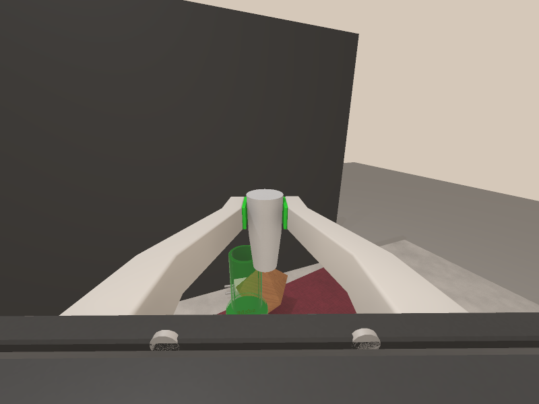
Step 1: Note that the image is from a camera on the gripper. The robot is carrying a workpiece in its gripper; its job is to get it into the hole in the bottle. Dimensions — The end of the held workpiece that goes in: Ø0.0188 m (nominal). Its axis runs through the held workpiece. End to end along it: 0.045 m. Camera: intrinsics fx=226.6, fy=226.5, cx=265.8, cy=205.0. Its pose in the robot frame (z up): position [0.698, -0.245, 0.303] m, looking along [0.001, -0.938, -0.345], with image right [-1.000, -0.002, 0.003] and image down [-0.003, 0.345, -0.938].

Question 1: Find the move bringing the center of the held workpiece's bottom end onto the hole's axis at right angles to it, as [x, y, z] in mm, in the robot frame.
[14.5, -25.2, 0.0]
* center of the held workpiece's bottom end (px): [265, 264]
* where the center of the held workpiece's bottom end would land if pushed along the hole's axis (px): [265, 275]
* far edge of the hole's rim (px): [245, 246]
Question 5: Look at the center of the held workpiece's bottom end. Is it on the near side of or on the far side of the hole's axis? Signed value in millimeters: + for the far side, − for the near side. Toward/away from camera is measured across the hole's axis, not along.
-26.0
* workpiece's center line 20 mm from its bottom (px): [264, 235]
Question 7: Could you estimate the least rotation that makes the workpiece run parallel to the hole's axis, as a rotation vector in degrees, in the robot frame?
[0, 0, 0]
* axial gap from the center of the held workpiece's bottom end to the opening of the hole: 7.6 mm
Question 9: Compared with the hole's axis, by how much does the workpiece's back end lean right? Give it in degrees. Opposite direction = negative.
0
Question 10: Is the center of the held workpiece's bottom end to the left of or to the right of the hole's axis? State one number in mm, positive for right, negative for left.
+12.9
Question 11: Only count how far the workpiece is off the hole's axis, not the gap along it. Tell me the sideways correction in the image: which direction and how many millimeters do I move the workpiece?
Left, 12.9 mm
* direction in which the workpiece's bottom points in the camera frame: [0.00, 0.94, 0.35]
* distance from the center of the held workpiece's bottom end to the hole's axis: 29.1 mm
